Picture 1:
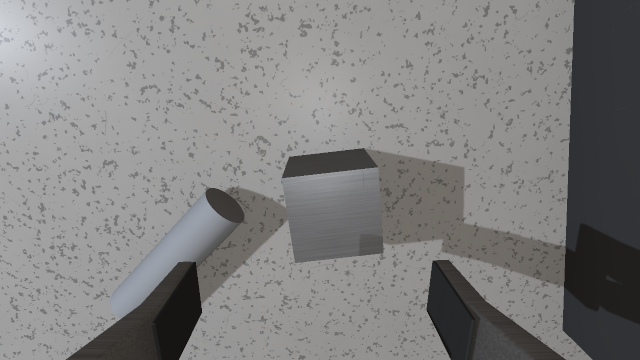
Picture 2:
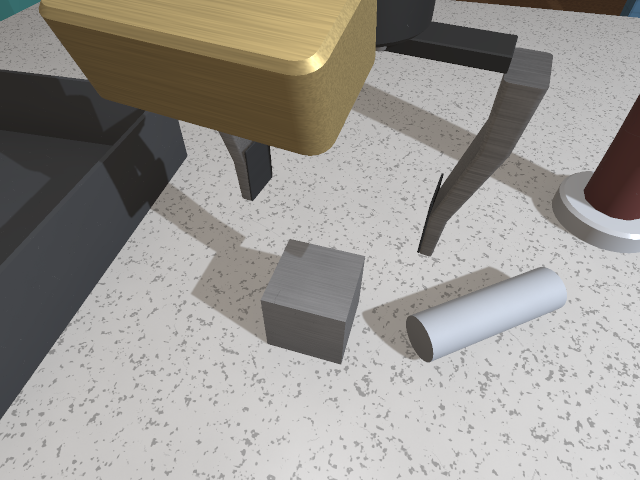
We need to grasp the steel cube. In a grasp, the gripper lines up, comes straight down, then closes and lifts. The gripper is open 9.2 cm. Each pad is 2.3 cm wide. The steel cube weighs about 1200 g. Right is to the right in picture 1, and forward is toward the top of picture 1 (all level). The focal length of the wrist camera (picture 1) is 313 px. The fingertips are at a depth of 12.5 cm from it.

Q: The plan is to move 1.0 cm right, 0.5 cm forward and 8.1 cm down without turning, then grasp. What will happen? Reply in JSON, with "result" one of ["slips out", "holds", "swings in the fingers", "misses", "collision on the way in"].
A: {"result": "holds"}

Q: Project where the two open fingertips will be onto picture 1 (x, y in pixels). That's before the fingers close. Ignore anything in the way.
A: [258, 201] and [401, 201]

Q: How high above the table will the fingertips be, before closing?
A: 3.0 cm
